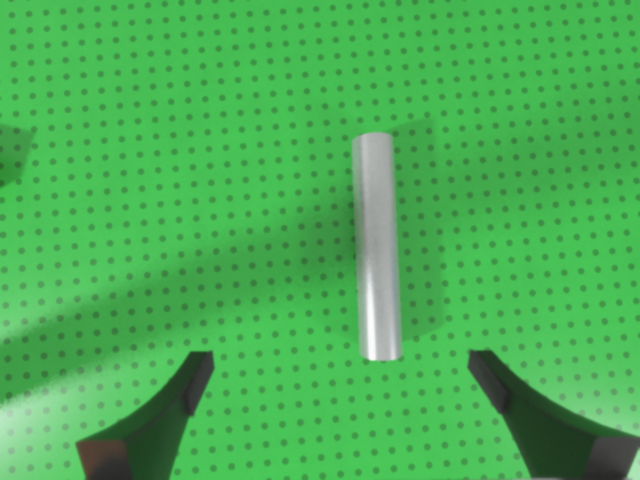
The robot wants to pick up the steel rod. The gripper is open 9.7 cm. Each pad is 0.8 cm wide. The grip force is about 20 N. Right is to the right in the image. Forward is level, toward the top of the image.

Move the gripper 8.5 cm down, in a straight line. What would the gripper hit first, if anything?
Nothing

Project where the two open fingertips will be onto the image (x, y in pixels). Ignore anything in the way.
[257, 314] and [403, 314]

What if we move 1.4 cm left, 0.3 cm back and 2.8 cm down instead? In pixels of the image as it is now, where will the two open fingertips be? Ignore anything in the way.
[203, 345] and [409, 344]

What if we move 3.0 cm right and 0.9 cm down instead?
[294, 351] and [528, 350]

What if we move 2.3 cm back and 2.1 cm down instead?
[229, 395] and [445, 394]

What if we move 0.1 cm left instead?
[210, 359] and [464, 358]

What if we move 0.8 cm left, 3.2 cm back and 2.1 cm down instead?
[211, 416] and [429, 414]
